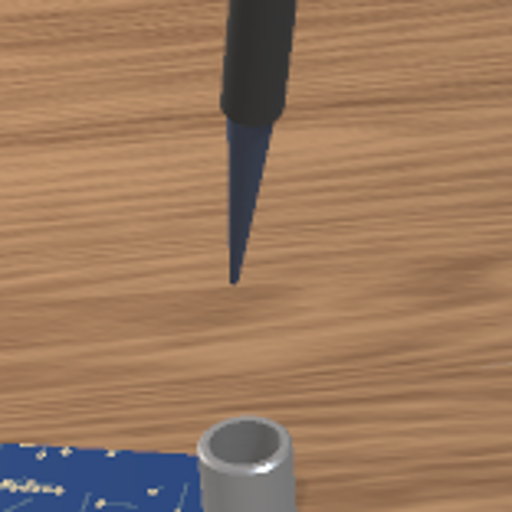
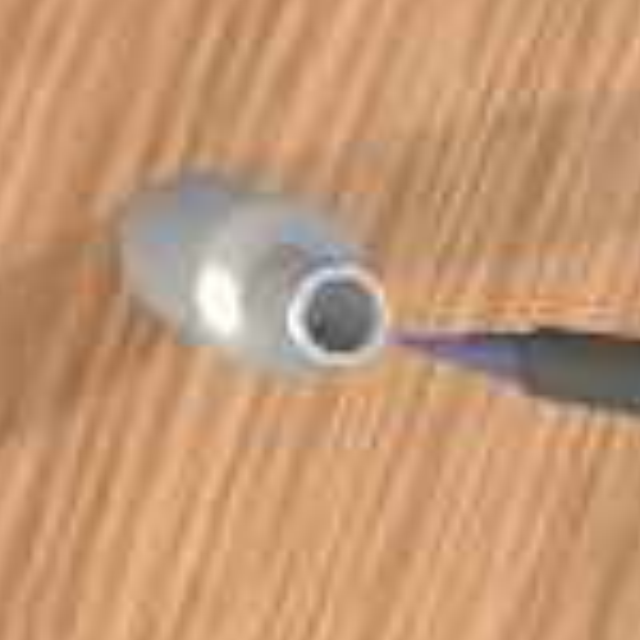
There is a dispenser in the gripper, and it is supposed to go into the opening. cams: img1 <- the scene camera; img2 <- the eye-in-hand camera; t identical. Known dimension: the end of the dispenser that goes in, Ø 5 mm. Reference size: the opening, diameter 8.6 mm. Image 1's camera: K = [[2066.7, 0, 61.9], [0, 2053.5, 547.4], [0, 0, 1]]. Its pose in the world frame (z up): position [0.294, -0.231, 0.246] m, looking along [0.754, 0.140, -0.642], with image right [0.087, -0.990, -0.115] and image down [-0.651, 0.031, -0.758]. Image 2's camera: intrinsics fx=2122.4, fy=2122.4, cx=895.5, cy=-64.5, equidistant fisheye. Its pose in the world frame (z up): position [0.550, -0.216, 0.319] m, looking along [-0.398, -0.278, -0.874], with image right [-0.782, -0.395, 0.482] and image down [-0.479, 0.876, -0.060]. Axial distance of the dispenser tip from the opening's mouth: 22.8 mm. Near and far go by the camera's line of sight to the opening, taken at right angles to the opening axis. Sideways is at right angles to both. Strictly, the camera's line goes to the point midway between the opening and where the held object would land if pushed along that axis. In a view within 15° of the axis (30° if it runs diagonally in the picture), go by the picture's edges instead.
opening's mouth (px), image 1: x=244, y=442
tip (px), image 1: x=233, y=282
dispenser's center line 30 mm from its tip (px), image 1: x=255, y=73
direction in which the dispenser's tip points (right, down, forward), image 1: [-0.01, 0.60, 0.80]
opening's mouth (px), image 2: x=342, y=316
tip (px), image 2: x=398, y=339
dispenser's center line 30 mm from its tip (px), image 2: x=572, y=367
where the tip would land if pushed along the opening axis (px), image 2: x=342, y=314
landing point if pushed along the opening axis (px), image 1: x=245, y=442

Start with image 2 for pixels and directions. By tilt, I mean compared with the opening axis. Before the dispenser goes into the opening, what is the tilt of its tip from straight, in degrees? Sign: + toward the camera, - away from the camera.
+13°

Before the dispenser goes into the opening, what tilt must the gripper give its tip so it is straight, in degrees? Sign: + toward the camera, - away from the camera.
-13°

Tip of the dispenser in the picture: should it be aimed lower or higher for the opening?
higher
